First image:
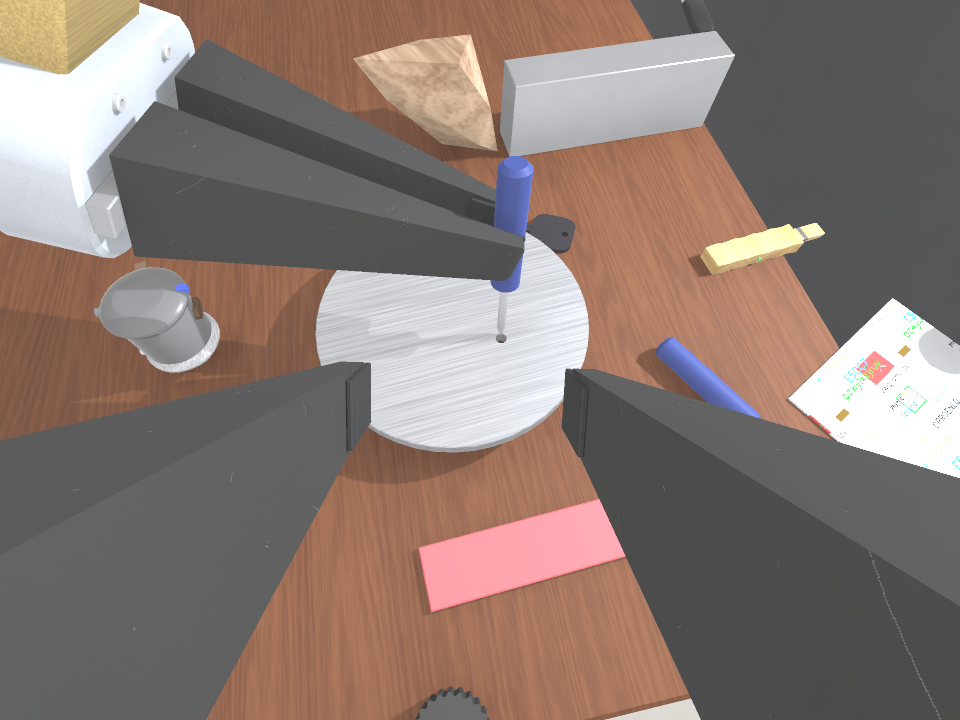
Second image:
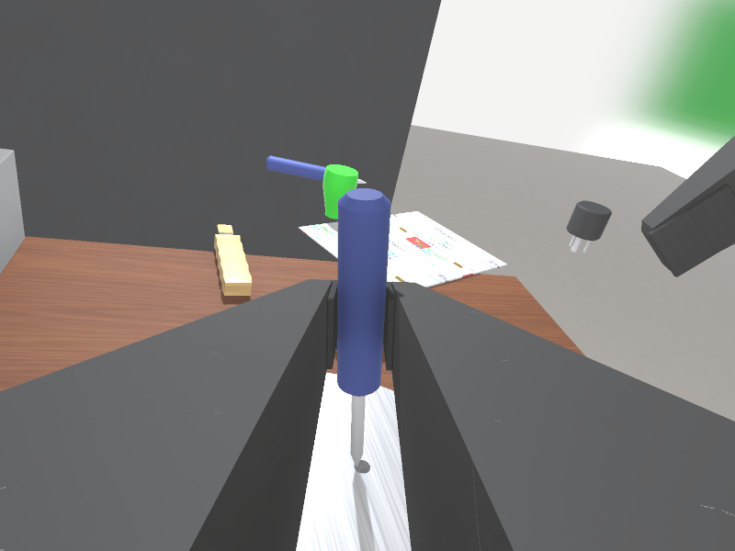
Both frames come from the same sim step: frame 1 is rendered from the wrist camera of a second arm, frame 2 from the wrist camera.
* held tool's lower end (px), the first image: (500, 334)
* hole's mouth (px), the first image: (501, 338)
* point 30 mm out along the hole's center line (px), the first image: (505, 303)
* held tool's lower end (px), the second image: (356, 466)
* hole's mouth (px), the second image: (362, 466)
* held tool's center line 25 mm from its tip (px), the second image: (358, 406)
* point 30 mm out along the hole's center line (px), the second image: (382, 396)
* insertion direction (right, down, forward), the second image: [-0.20, 0.86, 0.47]
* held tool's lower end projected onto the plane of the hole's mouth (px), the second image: (356, 466)
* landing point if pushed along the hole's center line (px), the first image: (500, 334)
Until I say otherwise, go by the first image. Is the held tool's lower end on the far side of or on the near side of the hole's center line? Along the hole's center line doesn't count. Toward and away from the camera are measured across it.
far side
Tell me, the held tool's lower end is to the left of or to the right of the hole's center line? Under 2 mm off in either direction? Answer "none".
none
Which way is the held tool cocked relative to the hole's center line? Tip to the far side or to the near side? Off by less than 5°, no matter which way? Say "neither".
near side
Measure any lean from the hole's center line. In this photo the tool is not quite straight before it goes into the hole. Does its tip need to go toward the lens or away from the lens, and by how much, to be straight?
Away from the lens, 10°
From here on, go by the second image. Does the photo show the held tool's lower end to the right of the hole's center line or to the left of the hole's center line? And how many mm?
left, 2 mm
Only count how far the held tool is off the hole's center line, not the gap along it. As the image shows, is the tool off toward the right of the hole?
No
